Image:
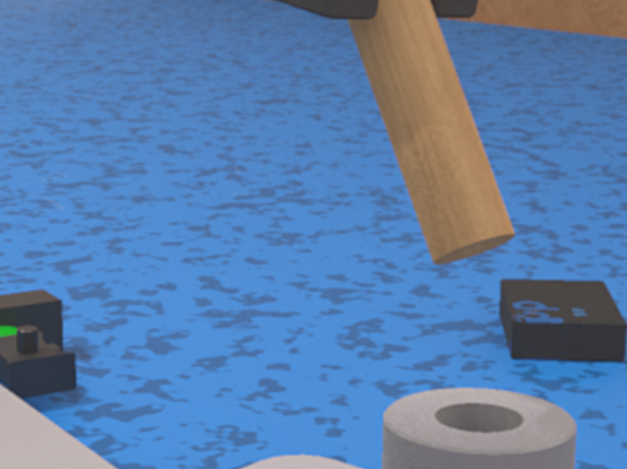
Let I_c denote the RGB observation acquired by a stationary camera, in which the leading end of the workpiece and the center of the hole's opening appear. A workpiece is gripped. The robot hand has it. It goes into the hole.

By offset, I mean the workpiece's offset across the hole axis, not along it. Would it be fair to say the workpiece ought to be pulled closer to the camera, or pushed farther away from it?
pushed
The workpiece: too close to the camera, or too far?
Too close
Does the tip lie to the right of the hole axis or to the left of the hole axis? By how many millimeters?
1 mm left
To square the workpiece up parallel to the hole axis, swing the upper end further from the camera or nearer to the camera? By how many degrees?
22° nearer
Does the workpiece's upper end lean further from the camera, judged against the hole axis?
yes
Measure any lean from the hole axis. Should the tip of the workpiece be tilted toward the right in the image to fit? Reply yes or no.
no
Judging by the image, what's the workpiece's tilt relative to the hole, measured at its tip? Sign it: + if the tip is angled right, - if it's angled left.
21°
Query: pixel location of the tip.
(474, 249)
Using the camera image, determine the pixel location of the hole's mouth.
(479, 417)
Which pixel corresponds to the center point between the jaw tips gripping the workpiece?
(362, 4)
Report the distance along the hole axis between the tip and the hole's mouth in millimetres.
23 mm
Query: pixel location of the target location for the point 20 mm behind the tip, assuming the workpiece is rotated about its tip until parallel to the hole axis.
(480, 86)
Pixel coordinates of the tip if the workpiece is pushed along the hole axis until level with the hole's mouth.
(467, 424)
